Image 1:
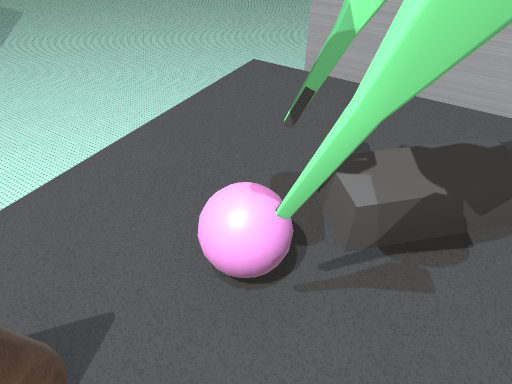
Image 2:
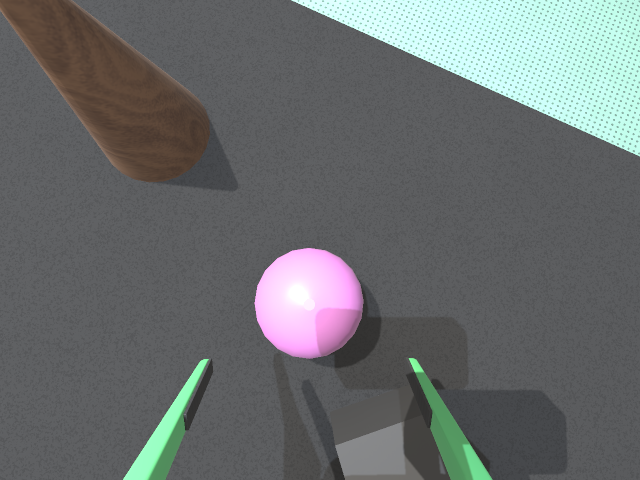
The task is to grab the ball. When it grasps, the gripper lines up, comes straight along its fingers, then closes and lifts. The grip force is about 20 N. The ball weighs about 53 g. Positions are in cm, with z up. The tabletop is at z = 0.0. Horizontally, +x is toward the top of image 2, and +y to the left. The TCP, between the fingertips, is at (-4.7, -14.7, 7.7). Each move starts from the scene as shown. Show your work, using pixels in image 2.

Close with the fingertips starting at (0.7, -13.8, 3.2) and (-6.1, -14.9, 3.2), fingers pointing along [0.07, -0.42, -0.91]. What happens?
Open fingertips: (291, 234) and (312, 372)
Their height above the table: 3.2 cm
Way in: clear.
The fingers overlap it by 2.2 cm from their tips.
Width at the pads: 5.3 cm
Once gripped, the pads press on it about 10° from head-on.
Weight: about 53 g
Center of mass: (309, 301)
The pads can hold that.
Answer: It's held firmly, and lifts cleanly.

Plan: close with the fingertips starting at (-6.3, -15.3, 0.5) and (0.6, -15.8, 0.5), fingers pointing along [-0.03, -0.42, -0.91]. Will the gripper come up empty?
Open fingertips: (319, 364) and (328, 244)
Their height above the table: 0.5 cm
Way in: clear.
The fingers overlap it by 5.1 cm from their tips.
Width at the pads: 5.4 cm
Once gripped, the pads press on it about 5° from head-on.
Weight: about 53 g
Center of mass: (309, 301)
The pads can hold that.
Answer: No.

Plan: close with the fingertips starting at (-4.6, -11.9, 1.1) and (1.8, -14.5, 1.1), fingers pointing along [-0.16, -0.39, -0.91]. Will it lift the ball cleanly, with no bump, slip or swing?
Open fingertips: (258, 335) and (305, 221)
Their height above the table: 1.1 cm
Way in: clear.
The fingers overlap it by 2.4 cm from their tips.
They only catch its edge, so the first finger pushes it aside.
Answer: No.
